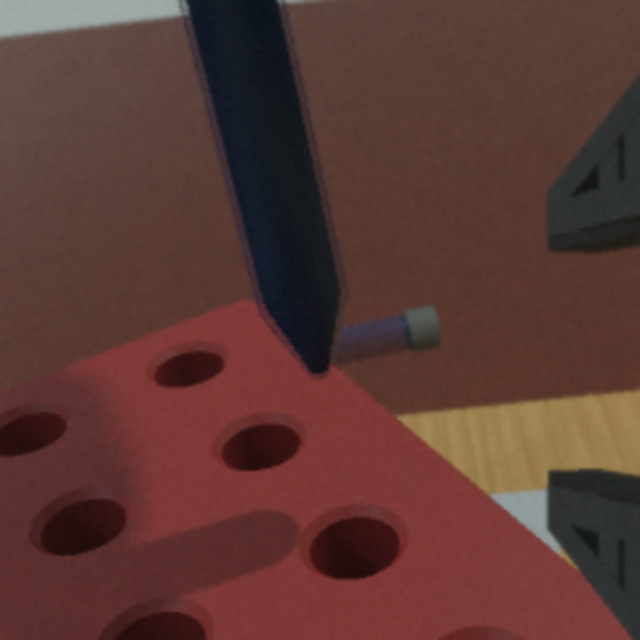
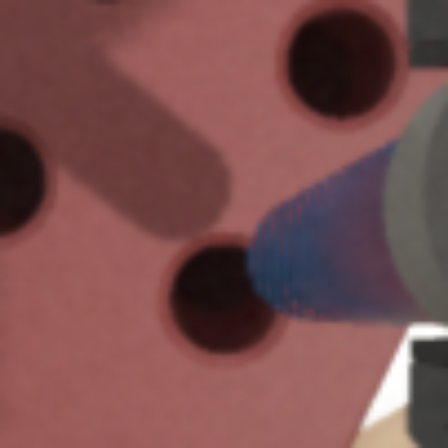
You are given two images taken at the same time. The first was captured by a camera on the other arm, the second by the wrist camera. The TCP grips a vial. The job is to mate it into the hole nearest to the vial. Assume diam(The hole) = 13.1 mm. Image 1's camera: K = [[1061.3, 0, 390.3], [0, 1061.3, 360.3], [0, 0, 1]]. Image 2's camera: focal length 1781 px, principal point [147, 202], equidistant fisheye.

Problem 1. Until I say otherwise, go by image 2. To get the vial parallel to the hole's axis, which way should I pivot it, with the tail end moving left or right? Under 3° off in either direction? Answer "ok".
ok

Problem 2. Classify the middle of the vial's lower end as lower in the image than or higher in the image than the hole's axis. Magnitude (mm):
6.3 mm higher

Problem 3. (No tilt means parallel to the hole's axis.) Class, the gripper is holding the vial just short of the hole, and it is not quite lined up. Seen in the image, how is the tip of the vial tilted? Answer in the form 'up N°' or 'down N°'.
down 5.9°

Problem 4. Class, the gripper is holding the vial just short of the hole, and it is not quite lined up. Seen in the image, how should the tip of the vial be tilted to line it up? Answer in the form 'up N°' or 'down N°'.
up 5.9°
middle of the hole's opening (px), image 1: [353, 540]
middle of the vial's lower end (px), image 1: [320, 374]
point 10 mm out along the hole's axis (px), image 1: [344, 486]
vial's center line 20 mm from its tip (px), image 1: [289, 241]
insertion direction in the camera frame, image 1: [0.11, 0.84, 0.54]
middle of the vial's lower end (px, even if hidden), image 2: [297, 261]
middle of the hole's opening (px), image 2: [225, 300]
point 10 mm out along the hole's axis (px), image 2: [228, 309]
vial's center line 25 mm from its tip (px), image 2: [329, 253]
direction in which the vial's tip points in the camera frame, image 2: [-0.03, 0.06, 1.00]
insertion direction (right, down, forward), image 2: [0.01, -0.04, 1.00]
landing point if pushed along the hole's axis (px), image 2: [282, 245]
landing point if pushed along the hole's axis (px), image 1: [342, 500]
